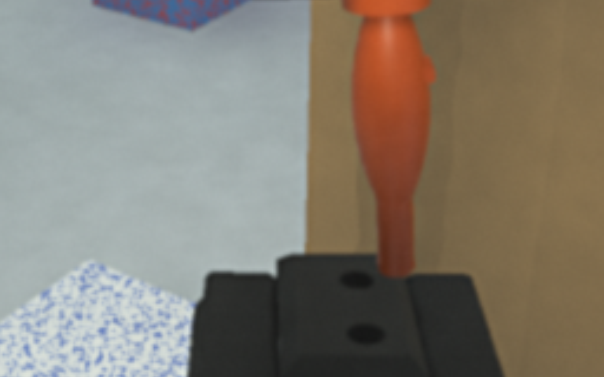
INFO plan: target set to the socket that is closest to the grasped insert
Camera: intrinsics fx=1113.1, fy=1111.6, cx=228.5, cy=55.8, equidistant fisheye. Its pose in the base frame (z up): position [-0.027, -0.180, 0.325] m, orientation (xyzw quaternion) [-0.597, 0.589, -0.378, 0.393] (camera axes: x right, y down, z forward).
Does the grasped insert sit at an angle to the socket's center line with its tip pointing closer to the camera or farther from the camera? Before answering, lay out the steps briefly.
Tip at (396, 268)
20 mm back along its center line: (389, 73)
If it were straight, that would be at (412, 70)
The difference has a component of 2.9 px closer to the camera
At about 3.48 px/mm, that's 2.9 / 3.48 = 0.8 mm
Its tail end leans asin(0.8 / 20) = 2° that way, so its tip points farther from the camera
Answer: Farther
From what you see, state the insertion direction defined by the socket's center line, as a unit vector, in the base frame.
[-0.11, 0.02, -0.99]
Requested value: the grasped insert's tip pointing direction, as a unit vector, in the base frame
[-0.08, -0.08, -0.99]
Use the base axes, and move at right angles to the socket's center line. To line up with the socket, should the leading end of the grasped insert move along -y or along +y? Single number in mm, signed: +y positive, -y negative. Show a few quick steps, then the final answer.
Move right ≈ -2.4 mm, along [-0.14, -0.99, -0.01]
Move farther from the camera ≈ -0.8 mm, along [0.98, -0.14, -0.11]
y: -2.4 × -0.99 + -0.8 × -0.14 = 2.5 mm
Answer: +2.5
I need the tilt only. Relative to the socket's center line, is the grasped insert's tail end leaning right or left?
Left
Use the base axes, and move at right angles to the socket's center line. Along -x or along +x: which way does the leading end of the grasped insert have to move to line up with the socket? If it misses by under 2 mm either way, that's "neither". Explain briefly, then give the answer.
Move right ≈ -2.4 mm, along [-0.14, -0.99, -0.01]
Move farther from the camera ≈ -0.8 mm, along [0.98, -0.14, -0.11]
x: -2.4 × -0.14 + -0.8 × 0.98 = -0.4 mm
Answer: neither
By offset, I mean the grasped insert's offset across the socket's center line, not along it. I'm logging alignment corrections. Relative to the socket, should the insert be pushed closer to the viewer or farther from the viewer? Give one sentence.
It should be pushed closer to the viewer.
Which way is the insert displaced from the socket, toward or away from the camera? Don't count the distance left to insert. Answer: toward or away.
away
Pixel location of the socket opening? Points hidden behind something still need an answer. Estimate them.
(366, 334)
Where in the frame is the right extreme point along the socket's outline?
(386, 335)
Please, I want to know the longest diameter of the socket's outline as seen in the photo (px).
40
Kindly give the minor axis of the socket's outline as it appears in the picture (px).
21
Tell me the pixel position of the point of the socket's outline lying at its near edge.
(365, 344)
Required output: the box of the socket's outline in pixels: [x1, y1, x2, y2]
[346, 323, 386, 344]
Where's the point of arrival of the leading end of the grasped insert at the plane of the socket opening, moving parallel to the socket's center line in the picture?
(390, 331)
